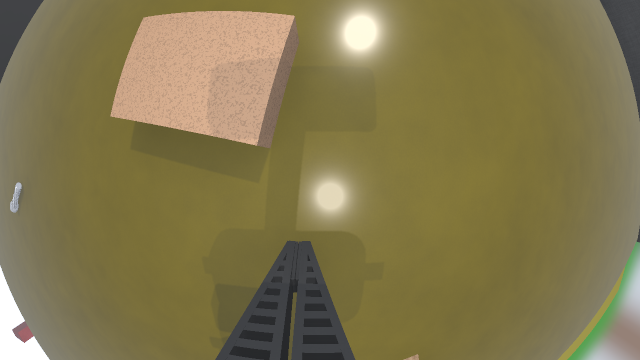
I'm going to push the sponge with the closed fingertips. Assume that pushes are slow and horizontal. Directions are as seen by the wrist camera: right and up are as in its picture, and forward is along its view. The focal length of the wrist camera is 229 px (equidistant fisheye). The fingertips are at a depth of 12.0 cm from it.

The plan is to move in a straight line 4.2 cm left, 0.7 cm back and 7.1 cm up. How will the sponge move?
It slides, and turns counterclockwise by about 10° (seen from above).
